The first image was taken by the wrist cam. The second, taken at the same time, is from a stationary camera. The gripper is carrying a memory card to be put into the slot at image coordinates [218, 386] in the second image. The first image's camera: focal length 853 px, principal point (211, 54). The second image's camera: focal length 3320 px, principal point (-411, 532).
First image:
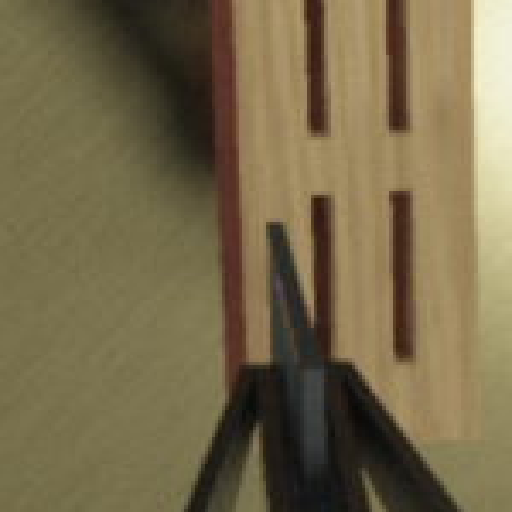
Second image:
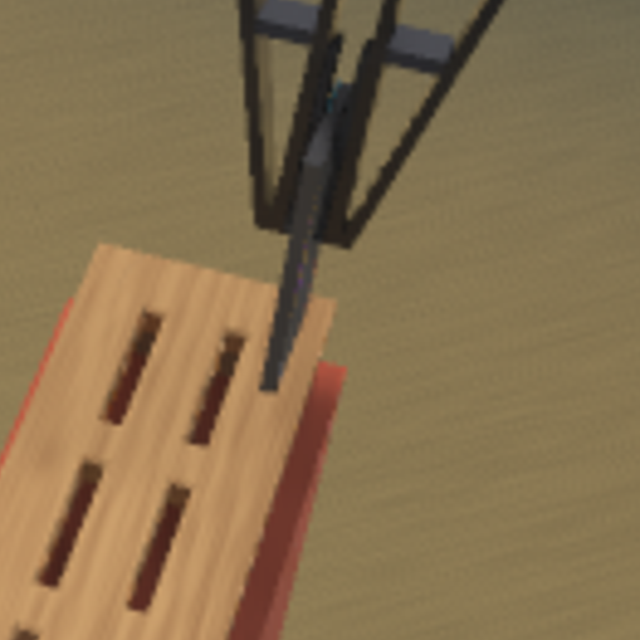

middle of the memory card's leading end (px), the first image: (276, 306)
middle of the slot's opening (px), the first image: (322, 281)
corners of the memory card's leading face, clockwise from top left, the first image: (266, 221), (282, 220), (286, 387), (270, 388)
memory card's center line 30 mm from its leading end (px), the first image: (311, 468)
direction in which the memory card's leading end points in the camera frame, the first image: [-0.04, -0.23, 0.97]
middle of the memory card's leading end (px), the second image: (283, 349)
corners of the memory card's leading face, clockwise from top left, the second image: (291, 304), (308, 307), (275, 395), (258, 392)
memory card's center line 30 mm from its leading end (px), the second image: (326, 136)
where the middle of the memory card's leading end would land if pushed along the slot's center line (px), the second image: (271, 400)
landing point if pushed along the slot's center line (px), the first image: (272, 283)
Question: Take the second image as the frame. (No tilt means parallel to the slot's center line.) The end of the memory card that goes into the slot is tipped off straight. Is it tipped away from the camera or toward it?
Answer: toward
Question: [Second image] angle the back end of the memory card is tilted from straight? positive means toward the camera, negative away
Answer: -8°
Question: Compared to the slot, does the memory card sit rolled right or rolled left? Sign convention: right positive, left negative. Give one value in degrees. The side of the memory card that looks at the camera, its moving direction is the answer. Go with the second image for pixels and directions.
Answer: 0
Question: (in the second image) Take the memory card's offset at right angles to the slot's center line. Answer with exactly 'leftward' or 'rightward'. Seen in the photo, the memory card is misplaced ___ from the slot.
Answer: rightward
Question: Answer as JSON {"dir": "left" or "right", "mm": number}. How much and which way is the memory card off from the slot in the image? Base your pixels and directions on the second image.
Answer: {"dir": "right", "mm": 7.0}
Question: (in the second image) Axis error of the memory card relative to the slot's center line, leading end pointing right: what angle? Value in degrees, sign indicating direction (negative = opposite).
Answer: 1
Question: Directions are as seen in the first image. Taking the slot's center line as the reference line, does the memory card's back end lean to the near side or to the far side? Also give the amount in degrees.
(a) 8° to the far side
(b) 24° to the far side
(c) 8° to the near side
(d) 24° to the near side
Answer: a
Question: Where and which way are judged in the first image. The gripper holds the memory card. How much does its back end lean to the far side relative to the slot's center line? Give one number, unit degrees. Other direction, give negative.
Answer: 8
